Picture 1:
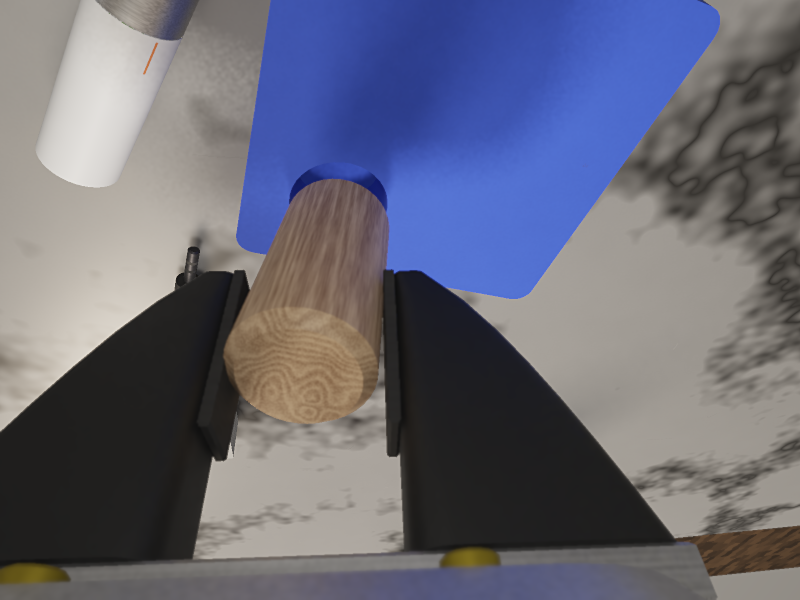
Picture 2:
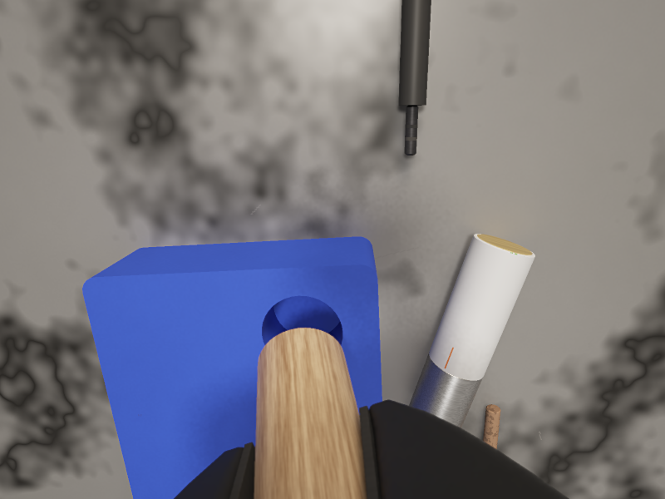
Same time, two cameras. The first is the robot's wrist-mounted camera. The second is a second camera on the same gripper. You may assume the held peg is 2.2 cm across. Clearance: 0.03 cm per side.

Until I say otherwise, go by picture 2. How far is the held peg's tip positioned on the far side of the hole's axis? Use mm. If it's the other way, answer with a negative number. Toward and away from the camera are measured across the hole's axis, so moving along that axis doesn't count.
2
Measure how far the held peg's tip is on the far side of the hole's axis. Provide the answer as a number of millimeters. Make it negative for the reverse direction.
2
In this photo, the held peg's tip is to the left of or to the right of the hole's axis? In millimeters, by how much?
1 mm right
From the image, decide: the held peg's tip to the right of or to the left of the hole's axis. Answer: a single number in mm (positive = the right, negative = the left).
1
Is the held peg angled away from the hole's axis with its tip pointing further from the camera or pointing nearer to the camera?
Nearer
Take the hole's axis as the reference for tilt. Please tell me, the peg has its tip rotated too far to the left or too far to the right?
Too far to the left.
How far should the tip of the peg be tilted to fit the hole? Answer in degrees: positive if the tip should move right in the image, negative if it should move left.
+12°
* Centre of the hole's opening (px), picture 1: (338, 205)
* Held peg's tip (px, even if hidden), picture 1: (338, 223)
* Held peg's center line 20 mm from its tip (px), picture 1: (326, 272)
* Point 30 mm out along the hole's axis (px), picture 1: (340, 299)
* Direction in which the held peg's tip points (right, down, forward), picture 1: [0.02, -0.57, 0.82]
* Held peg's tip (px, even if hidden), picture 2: (301, 358)
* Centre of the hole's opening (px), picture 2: (302, 333)
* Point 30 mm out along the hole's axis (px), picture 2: (286, 401)
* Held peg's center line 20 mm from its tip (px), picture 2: (307, 419)
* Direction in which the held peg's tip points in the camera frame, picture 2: [-0.14, -0.43, 0.89]
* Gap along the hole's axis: 10 mm
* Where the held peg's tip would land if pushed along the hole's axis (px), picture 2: (305, 340)
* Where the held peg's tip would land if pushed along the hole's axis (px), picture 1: (338, 197)
